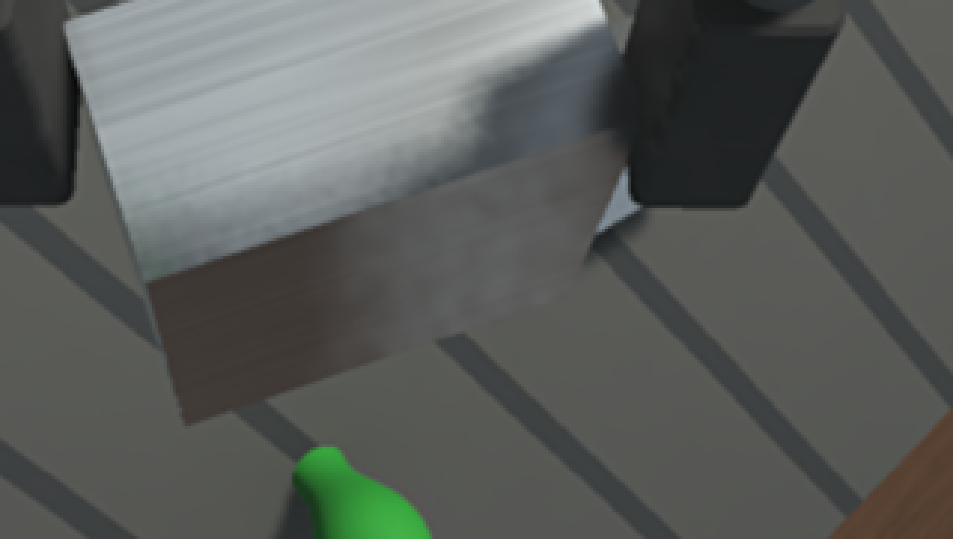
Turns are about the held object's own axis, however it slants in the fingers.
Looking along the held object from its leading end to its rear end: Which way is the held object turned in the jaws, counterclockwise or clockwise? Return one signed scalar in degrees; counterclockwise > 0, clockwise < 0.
-19.7

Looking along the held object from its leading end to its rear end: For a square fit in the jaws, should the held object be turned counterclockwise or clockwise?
counterclockwise

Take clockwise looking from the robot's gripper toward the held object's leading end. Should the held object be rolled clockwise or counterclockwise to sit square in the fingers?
clockwise

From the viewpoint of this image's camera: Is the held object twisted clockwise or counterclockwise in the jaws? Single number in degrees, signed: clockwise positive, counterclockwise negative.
-19.7
